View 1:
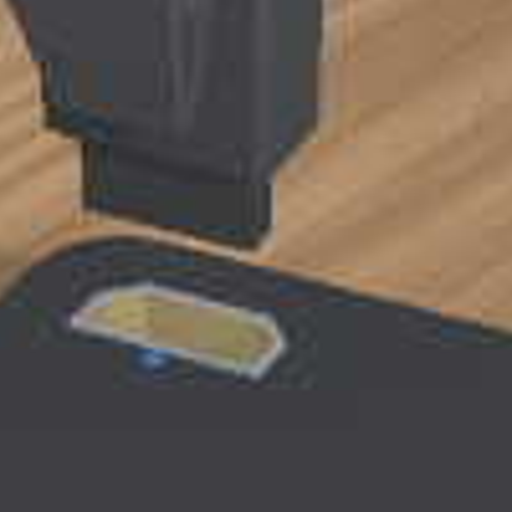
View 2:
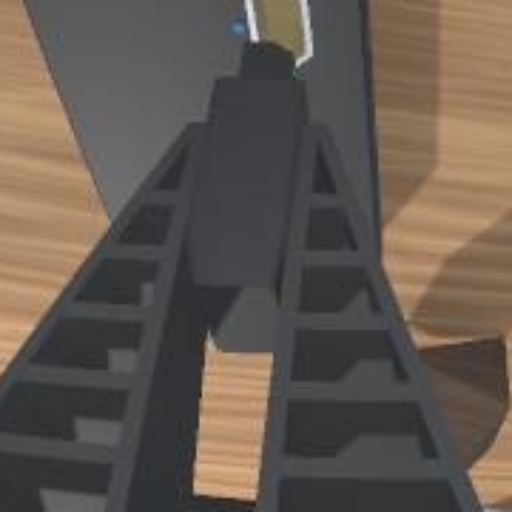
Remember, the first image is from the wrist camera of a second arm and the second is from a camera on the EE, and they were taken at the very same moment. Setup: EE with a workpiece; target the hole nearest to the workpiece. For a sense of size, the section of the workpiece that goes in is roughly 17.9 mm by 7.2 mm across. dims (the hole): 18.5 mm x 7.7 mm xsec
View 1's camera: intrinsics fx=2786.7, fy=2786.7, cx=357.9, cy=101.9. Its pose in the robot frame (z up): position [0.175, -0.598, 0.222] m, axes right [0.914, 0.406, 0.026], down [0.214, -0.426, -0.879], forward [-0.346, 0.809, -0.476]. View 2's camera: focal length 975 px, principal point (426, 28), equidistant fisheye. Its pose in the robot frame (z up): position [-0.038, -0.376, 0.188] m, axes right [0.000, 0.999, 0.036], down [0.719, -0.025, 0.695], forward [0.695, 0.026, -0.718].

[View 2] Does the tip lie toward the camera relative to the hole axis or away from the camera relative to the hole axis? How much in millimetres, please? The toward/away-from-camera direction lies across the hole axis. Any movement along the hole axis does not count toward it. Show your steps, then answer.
View 2: tip at (275, 81), hole at (279, 25)
View 1: tip at (184, 214), hole at (184, 325)
Let g be the gap along the axis, d the offset away from view 2's camera, and s the offset to the right in view 2
s ≈ 0.2 mm
In view 2 it looks 8.5 mm out along the axis: 0.7 g + 0.72 d = 8.5
In view 1 it looks 10.5 mm out along the axis: 0.84 g - 0.33 d + 0.43 s = 10.5
Solving: g = 12.3 mm, d = -0.2 mm
So: Toward, 0.2 mm
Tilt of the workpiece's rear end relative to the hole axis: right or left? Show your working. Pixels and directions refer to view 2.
Tip at (275, 81)
30 mm back along its center line: (253, 245)
If it were straight, that would be at (260, 245)
The difference has a component of 7.8 px left
At about 7.46 px/mm, that's 7.8 / 7.46 = 1.0 mm
Its rear end leans asin(1.0 / 30) = 2° that way, so its tip points right
So: Left
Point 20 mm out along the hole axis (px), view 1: (183, 145)
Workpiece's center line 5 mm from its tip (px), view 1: (183, 169)
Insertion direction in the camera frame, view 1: [-0.03, 0.88, 0.48]
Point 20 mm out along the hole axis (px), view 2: (270, 119)
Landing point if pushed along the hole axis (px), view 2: (281, 25)
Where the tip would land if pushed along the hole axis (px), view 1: (184, 324)
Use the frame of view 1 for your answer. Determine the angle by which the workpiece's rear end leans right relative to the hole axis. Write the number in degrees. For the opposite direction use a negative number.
-1
